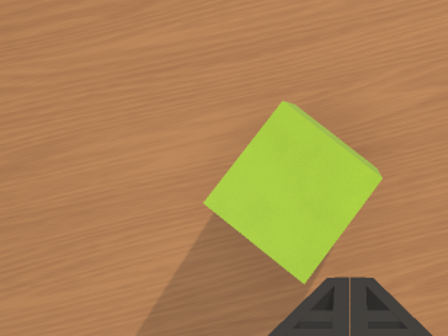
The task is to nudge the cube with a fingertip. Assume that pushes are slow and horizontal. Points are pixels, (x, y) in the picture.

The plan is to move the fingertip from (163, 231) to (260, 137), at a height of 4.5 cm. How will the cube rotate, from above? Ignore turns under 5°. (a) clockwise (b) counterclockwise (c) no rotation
a
